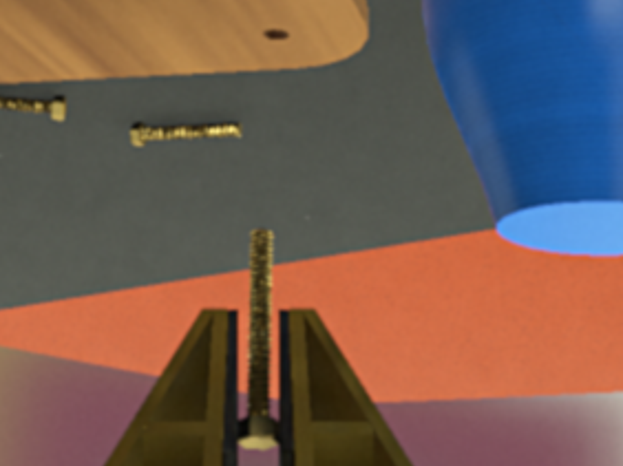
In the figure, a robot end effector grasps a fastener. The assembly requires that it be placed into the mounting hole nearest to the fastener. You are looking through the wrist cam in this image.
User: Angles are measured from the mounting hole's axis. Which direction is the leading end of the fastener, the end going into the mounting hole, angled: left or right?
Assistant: left
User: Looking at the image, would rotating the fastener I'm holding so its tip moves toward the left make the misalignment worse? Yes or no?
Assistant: Yes
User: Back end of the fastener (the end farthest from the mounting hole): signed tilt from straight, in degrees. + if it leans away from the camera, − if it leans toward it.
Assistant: -11.6°
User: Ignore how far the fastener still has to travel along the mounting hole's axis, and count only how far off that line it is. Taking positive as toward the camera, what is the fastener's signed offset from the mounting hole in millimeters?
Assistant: -7 mm
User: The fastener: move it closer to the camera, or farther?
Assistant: Closer
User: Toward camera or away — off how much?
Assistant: 7 mm away from the camera.
